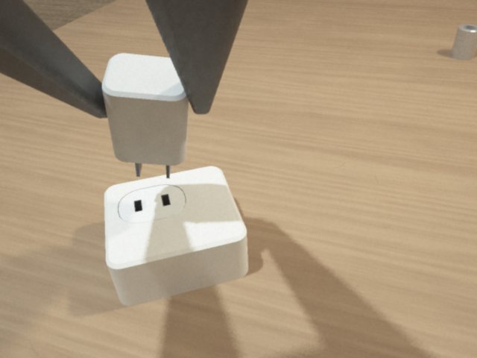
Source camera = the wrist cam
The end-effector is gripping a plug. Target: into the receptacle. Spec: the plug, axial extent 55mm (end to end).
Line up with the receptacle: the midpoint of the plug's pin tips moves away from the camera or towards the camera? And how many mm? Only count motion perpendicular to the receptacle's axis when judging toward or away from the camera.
0.0 mm
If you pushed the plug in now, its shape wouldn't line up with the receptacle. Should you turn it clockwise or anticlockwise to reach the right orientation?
Turn it anticlockwise.
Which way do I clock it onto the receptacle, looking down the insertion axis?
Counterclockwise
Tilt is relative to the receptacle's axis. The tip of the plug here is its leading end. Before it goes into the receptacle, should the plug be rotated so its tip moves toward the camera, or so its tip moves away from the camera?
It should be rotated so its tip moves toward the camera.
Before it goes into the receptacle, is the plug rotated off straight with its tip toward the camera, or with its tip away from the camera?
It's rotated with its tip away from the camera.
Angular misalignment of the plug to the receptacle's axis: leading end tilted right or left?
Left
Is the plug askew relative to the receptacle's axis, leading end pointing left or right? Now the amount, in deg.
Left, 5°
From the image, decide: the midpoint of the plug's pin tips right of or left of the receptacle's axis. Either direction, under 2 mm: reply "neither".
Right
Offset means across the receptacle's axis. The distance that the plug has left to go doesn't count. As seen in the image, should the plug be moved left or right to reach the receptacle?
Left
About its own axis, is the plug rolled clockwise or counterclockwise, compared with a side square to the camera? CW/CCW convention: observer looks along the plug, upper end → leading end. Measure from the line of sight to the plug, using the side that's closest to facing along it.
Clockwise
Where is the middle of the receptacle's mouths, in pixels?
(152, 202)
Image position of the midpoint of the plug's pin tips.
(154, 172)
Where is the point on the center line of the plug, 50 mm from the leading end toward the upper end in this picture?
(148, 84)
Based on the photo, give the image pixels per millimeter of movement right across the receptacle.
2.2
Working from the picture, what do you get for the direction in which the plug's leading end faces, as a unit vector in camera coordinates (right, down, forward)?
[-0.13, 0.59, 0.79]
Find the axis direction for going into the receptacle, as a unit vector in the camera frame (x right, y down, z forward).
[0.04, 0.79, 0.61]
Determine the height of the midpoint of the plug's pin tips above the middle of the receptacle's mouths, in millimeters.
16.5 mm
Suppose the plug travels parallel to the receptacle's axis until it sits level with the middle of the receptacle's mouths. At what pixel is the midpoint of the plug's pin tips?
(160, 200)
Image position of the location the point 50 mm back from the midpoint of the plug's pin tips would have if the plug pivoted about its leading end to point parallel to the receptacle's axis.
(130, 63)
